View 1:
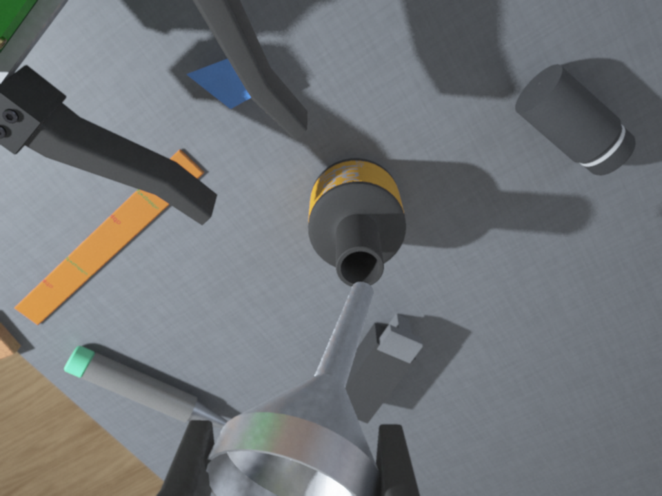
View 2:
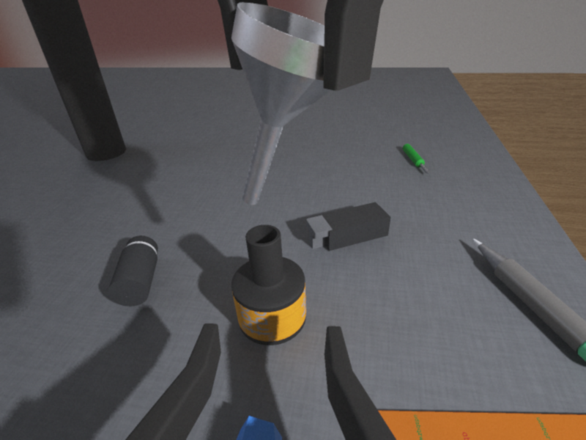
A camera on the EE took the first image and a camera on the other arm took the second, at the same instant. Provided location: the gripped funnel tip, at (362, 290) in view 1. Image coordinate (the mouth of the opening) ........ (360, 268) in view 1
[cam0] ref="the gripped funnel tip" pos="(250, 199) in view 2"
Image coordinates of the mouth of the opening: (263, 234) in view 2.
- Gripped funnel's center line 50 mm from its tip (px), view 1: (319, 410)
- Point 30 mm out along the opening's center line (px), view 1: (363, 312)
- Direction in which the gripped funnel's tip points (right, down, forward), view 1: [0.29, -0.62, 0.73]
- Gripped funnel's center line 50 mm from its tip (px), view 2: (278, 100)
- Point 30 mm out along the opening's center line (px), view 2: (257, 184)
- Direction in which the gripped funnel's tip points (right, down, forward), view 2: [-0.30, 0.75, 0.59]
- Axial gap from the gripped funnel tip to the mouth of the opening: 24.3 mm
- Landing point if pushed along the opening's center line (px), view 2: (255, 239)
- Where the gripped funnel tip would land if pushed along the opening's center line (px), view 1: (360, 255)

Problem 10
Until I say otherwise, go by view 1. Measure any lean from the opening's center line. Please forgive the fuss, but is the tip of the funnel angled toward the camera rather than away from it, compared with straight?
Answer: Yes

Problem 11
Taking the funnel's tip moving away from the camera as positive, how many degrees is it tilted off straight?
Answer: -10.1°

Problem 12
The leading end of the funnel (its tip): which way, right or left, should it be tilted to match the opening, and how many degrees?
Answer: Left, 17.2°

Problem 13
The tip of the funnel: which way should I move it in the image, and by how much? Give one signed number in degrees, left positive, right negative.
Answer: 17.2°

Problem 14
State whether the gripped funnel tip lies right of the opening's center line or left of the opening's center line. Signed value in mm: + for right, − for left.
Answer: 0.4

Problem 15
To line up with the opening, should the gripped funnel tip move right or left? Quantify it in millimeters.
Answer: Left, 0.4 mm

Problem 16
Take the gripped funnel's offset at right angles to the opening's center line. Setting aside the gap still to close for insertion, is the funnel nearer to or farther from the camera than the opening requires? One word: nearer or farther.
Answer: nearer

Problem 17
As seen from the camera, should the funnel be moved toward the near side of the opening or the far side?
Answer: far

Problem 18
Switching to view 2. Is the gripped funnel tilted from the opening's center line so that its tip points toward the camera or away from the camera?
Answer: Away

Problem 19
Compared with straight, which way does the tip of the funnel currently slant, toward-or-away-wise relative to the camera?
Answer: Away from the camera
